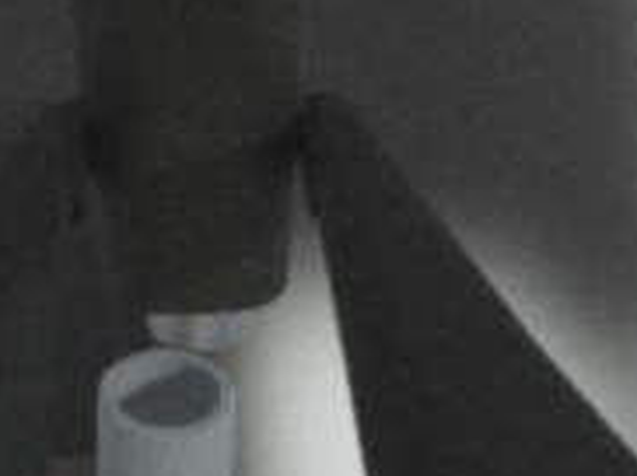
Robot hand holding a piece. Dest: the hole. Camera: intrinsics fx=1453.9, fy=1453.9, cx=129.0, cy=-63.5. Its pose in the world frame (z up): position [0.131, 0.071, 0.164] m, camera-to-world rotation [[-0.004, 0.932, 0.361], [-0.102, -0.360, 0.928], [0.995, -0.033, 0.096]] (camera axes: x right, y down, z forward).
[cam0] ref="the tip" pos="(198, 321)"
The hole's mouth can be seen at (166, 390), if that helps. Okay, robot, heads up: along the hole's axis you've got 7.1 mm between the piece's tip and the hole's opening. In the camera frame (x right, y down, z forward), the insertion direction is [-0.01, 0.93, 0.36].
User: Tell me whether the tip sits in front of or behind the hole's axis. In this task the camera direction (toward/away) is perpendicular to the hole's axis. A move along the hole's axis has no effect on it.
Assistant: behind
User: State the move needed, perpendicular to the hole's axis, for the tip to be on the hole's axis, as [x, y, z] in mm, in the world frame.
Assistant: [0.0, -3.1, -4.0]
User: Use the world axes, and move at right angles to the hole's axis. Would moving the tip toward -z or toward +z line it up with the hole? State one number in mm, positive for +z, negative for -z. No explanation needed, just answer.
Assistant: -4.0
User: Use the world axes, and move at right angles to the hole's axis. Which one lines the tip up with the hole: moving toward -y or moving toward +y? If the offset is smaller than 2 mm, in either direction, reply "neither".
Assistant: -y
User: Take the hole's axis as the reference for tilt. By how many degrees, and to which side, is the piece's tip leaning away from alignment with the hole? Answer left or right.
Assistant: 3 degrees, right
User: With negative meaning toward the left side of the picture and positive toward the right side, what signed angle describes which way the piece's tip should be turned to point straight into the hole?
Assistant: -3°
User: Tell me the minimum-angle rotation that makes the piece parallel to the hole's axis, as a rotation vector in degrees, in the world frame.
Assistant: [0, 3, 2]
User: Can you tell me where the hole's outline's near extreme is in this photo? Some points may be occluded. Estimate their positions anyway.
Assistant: (164, 427)
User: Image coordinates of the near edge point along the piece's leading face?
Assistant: (198, 351)
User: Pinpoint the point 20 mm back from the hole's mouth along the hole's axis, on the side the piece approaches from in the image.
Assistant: (169, 242)
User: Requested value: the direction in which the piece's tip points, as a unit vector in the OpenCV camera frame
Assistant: [0.05, 0.94, 0.33]
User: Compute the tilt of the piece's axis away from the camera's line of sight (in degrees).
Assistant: 56 degrees
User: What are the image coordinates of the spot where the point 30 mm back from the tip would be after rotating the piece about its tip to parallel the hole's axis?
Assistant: (205, 89)
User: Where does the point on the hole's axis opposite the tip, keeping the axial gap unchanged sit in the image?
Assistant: (167, 339)
